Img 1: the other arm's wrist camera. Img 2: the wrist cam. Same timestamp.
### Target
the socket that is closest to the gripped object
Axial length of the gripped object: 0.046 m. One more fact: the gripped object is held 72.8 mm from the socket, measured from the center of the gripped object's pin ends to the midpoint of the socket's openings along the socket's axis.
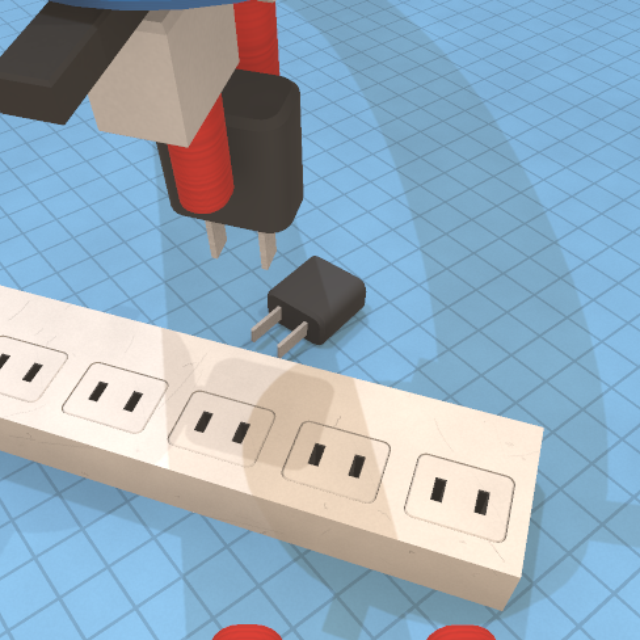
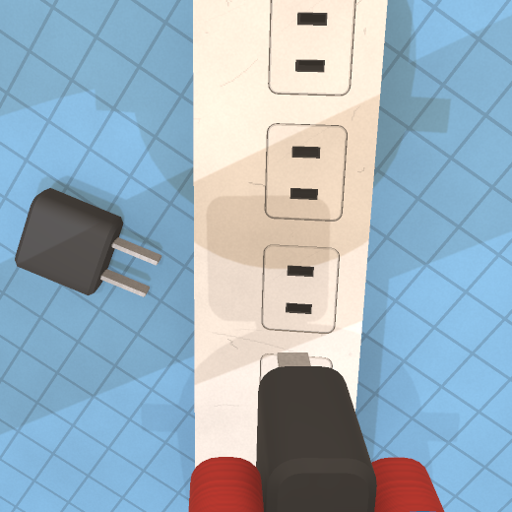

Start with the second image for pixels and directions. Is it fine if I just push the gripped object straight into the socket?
Not yet. Swing the gripped object's tail end 8° to the left, pivoting on its tip. Move the gripped object 10 mm further from the camera. Then guide it straight in.
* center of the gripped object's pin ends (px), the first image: [244, 255]
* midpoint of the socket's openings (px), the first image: [222, 427]
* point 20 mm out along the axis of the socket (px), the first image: [218, 386]
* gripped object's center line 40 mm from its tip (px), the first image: [225, 114]
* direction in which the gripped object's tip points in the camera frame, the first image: [0.07, 0.55, 0.83]
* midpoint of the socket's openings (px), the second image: [299, 289]
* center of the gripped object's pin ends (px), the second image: [291, 381]
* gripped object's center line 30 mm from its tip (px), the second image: [307, 474]
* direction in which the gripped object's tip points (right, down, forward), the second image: [-0.01, -0.32, 0.95]
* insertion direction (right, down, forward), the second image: [0.13, -0.31, 0.94]
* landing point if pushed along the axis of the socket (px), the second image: [300, 260]
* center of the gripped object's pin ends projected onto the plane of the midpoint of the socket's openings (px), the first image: [251, 435]
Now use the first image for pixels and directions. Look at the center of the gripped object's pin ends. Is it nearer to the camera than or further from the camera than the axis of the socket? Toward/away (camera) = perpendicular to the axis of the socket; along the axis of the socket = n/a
nearer
